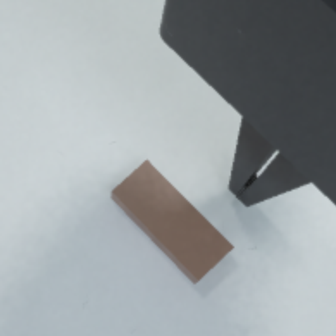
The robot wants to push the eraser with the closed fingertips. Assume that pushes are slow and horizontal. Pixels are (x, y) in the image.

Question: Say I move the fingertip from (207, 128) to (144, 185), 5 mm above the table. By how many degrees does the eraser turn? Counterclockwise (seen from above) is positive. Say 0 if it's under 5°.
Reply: 19
